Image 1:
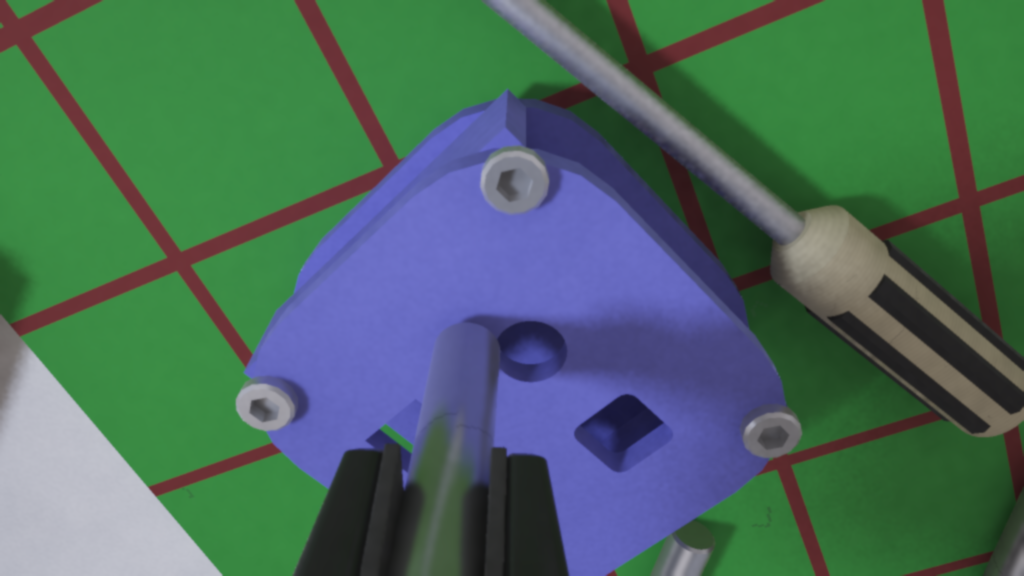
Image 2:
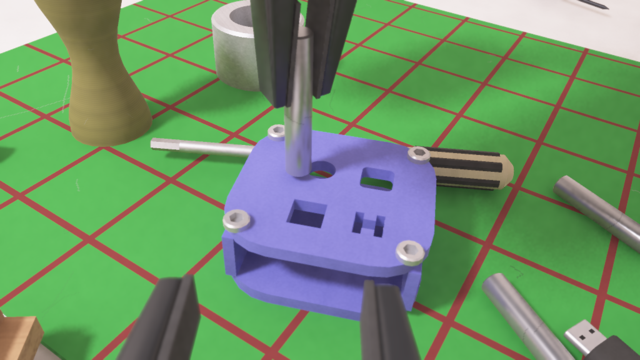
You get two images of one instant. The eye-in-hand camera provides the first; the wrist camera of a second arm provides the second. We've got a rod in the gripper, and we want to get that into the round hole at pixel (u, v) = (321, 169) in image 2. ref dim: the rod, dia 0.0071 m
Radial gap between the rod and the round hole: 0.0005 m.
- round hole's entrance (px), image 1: [530, 352]
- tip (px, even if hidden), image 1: [467, 349]
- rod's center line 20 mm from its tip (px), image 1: [450, 470]
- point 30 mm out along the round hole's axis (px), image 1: [532, 564]
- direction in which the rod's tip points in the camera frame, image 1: [0.02, -0.45, 0.89]
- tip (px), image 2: [298, 170]
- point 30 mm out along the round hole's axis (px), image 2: [327, 73]
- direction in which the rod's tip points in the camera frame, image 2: [-0.02, 0.78, 0.62]
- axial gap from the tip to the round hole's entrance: 1.7 mm
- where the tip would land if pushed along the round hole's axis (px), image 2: [298, 174]
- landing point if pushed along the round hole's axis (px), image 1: [468, 340]
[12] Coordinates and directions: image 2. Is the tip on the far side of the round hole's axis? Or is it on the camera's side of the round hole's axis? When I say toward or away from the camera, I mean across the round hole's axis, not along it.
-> camera's side
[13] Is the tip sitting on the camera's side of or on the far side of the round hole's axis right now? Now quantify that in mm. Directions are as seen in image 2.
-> 2.8 mm to the camera's side
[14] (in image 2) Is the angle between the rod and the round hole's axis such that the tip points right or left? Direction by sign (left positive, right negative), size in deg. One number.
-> -2
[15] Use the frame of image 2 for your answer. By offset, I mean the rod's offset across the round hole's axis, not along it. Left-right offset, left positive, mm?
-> 6.4 mm
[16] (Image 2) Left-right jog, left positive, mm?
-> -6.4 mm
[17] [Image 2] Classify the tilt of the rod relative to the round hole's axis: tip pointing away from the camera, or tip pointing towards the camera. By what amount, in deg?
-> 1° towards
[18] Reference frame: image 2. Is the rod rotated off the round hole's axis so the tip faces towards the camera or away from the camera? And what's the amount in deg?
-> 1° towards
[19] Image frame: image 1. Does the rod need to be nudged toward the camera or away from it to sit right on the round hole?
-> Away from it
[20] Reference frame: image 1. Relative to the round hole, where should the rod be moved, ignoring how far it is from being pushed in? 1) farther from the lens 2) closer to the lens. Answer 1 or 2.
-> 1
